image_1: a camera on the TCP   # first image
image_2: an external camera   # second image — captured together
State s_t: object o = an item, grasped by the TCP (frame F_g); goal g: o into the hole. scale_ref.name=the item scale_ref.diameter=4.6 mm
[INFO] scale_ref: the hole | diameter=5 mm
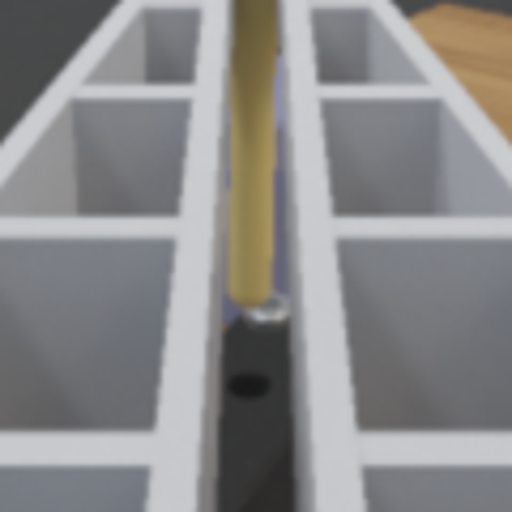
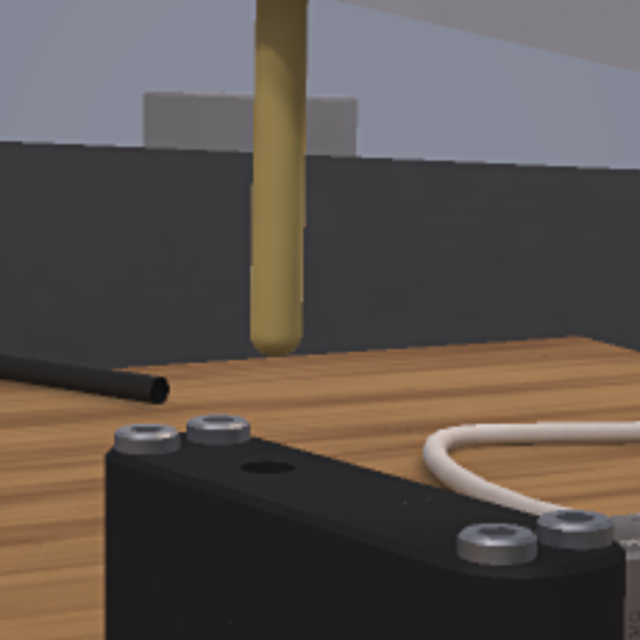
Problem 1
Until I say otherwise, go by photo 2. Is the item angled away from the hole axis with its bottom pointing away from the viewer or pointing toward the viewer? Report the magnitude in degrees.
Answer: 1° toward
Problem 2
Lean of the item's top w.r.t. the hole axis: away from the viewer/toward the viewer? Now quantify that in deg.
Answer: 1° away
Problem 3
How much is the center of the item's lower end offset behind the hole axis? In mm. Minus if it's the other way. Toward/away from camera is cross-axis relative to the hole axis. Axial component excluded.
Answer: -0.2
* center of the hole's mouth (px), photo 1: (249, 385)
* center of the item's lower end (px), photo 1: (249, 305)
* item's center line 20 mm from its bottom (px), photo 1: (252, 130)
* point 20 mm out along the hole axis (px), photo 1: (247, 217)
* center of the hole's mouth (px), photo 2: (267, 467)
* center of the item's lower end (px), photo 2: (275, 357)
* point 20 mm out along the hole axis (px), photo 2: (269, 245)
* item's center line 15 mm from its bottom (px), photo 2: (278, 189)
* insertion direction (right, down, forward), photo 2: [-0.01, 1.00, 0.10]
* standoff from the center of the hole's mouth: 10.1 mm
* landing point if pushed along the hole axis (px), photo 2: (274, 468)
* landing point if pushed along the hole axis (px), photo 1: (250, 389)
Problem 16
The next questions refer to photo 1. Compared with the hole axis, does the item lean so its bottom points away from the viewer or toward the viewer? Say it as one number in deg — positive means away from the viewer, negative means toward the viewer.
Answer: 0
